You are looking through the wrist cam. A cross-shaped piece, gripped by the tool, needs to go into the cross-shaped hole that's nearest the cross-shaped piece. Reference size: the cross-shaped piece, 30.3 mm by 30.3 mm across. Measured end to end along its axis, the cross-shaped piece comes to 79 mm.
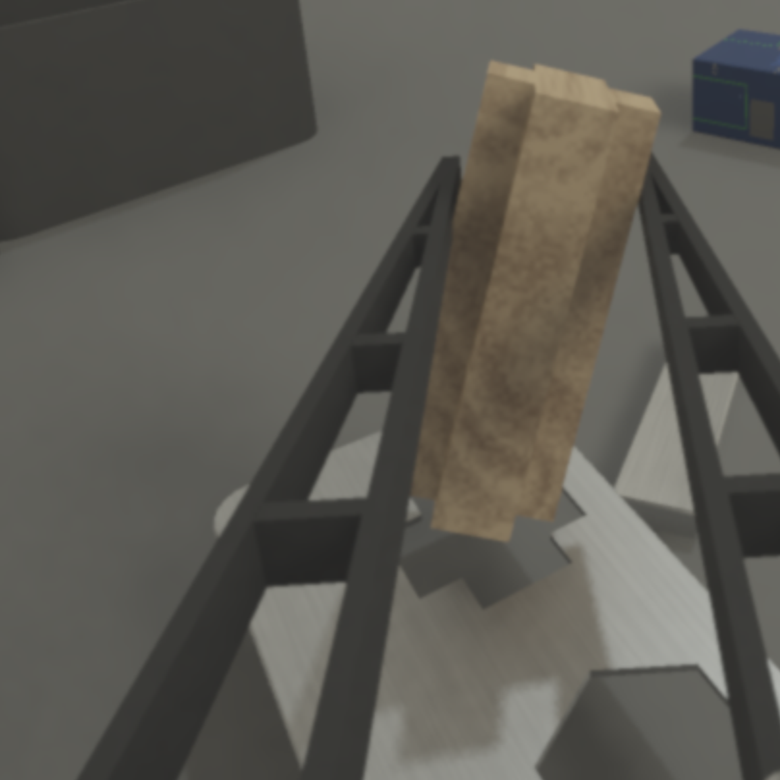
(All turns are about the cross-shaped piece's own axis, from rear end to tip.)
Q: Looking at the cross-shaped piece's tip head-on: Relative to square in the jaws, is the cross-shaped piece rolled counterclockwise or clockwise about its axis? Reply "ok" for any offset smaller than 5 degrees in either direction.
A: ok

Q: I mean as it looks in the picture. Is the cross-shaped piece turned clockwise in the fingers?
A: No
